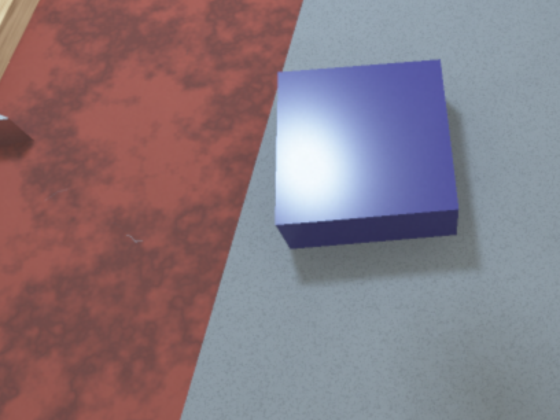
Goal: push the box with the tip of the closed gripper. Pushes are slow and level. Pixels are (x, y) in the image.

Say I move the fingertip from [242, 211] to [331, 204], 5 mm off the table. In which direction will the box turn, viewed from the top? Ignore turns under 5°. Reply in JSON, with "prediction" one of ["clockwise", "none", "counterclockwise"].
{"prediction": "counterclockwise"}

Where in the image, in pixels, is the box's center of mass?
[366, 152]

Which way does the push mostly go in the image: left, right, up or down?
right
